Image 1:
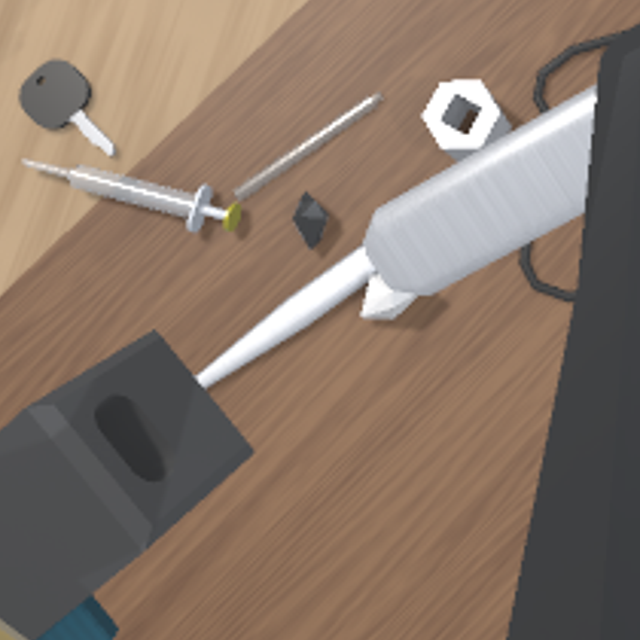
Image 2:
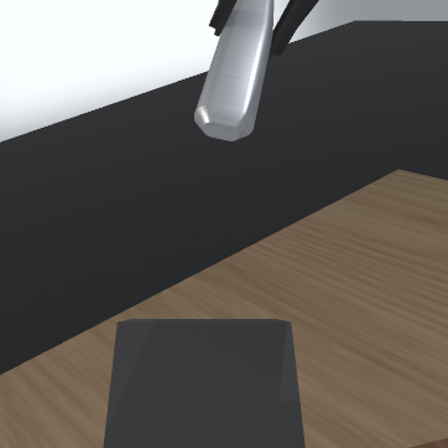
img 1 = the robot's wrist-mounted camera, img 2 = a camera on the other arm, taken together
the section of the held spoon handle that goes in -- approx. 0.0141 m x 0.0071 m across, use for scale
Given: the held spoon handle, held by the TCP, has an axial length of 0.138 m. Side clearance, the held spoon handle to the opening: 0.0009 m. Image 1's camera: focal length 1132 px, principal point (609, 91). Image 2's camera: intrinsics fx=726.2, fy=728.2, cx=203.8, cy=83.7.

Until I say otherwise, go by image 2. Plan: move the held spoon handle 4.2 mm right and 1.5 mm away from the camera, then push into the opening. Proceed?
No. That move goes the wrong way. Tilt the held spoon handle's tail end 10° left and 4° toward the camera, pivoting on its leading end. Twist it 8° clockwise, as seen from its tail end. Shift the held spoon handle 4.2 mm left and 1.5 mm away from the camera. Then guide it straight in.

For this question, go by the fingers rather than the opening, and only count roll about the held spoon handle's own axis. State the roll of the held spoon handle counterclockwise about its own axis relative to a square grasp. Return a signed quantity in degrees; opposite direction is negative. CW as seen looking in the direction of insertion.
-14
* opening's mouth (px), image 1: (135, 437)
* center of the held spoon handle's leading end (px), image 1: (381, 264)
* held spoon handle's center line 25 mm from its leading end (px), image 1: (531, 181)
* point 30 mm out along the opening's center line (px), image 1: (258, 332)
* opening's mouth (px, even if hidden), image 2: (202, 347)
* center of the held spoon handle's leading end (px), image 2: (221, 131)
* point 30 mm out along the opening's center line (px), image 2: (202, 215)
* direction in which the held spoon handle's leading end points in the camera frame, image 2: [-0.18, 0.53, -0.83]
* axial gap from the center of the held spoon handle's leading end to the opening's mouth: 54.2 mm
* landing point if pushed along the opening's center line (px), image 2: (227, 341)
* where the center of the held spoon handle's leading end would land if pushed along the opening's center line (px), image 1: (146, 464)
